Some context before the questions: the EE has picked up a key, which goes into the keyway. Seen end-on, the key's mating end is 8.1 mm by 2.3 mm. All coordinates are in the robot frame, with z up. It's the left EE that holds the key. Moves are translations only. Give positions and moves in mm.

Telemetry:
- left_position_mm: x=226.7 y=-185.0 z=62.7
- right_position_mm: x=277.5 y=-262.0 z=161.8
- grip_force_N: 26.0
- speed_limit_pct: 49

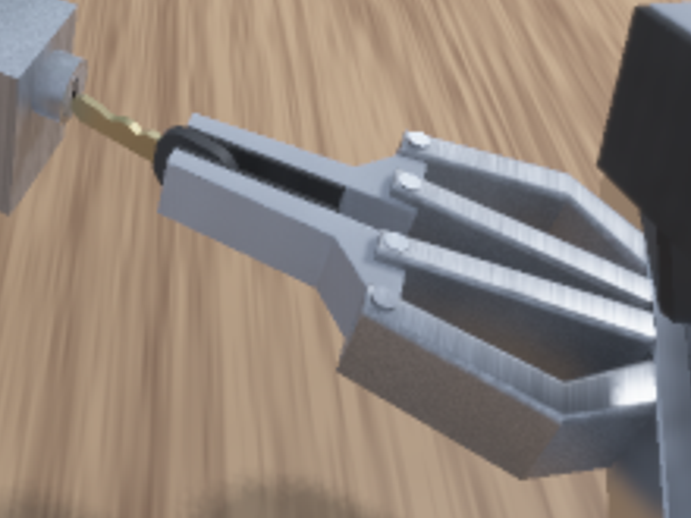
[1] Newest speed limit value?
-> 49%
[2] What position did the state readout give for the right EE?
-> x=277.5 y=-262.0 z=161.8
